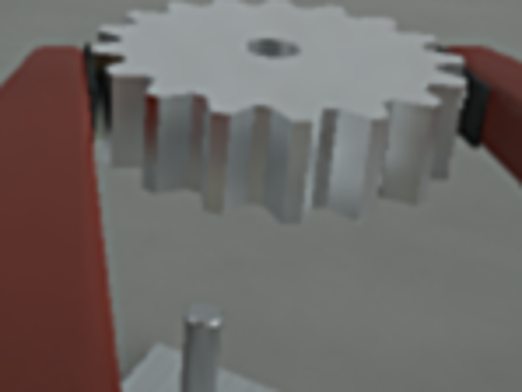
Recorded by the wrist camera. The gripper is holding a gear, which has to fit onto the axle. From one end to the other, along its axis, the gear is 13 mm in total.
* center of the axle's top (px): [204, 312]
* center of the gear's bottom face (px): [263, 134]
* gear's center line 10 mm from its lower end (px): [269, 70]
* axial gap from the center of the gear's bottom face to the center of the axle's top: 32 mm
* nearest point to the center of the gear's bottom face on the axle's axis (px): [217, 129]
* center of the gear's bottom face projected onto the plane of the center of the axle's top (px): [246, 319]
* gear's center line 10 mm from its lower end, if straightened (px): [269, 70]
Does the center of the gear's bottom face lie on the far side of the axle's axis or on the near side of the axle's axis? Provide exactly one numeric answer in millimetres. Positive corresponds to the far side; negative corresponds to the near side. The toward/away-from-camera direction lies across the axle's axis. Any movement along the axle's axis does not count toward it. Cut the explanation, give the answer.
0
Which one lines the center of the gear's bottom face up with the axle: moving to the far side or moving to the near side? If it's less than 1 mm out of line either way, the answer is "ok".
ok
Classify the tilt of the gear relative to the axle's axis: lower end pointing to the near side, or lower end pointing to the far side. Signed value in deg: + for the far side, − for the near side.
0
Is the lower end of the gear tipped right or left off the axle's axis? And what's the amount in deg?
0°
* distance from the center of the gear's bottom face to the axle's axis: 7 mm
